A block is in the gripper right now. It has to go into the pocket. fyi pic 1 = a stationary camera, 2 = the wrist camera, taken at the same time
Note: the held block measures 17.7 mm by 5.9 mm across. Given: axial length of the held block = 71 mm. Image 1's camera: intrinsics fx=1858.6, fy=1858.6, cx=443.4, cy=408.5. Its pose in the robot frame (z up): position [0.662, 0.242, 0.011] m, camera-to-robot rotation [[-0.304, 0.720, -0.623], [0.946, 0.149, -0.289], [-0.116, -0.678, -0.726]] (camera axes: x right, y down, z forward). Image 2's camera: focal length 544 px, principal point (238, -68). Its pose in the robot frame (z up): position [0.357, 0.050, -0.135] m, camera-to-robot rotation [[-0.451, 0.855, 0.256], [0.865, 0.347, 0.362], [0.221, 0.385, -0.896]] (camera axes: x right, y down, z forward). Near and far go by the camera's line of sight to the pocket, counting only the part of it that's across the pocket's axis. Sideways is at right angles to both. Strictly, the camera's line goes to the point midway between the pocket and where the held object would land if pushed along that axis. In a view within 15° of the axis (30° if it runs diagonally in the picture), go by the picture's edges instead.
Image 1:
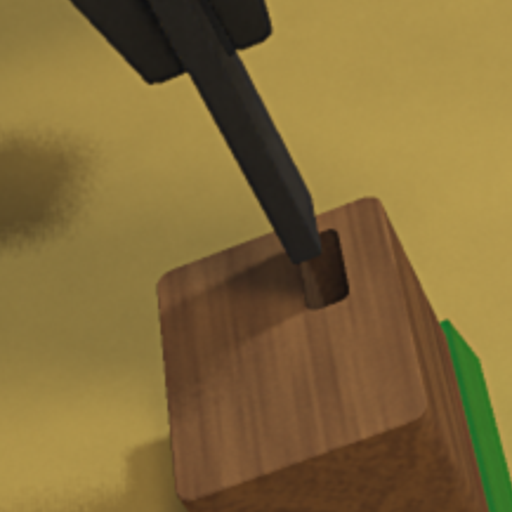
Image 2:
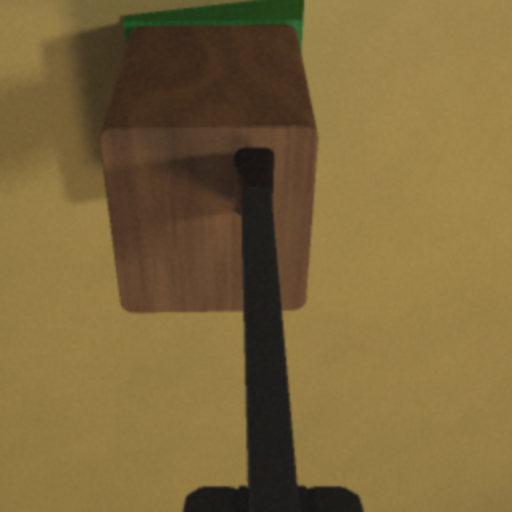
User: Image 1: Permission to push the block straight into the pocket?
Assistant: Yes. It's lined up and straight, so guide it straight in.
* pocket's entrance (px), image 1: (322, 269)
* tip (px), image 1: (302, 230)
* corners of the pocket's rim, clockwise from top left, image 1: (294, 241), (336, 225), (351, 297), (307, 313)
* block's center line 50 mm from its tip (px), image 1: (190, 19)
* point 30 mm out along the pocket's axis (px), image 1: (260, 153)
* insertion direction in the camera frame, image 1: [0.31, 0.62, 0.72]
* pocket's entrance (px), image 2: (254, 182)
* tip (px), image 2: (256, 218)
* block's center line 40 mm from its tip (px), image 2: (269, 473)
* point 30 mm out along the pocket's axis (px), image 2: (261, 325)
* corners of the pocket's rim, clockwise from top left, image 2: (234, 147), (274, 147), (272, 215), (234, 215)
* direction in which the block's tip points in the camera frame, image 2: [-0.02, -0.39, 0.92]
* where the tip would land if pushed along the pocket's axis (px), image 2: (254, 179)
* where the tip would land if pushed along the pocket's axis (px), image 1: (321, 266)
